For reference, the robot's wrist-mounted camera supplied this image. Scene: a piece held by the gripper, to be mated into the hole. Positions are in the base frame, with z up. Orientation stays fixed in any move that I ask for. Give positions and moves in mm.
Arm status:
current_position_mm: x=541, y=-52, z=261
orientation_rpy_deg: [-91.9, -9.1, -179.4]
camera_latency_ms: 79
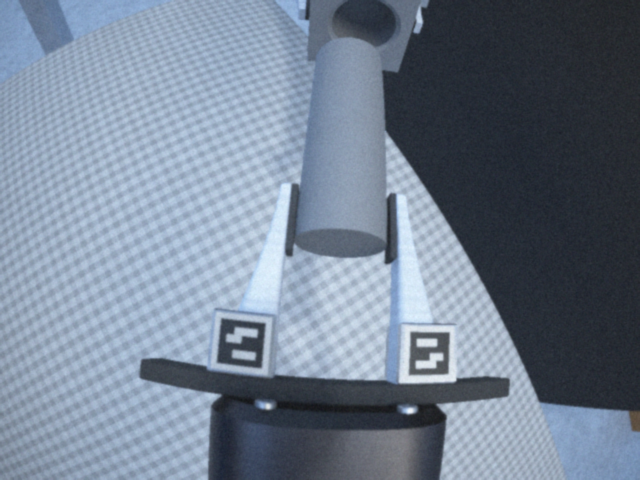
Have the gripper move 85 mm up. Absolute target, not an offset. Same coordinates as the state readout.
x=541, y=-52, z=346
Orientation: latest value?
[-91.9, -9.1, -179.4]
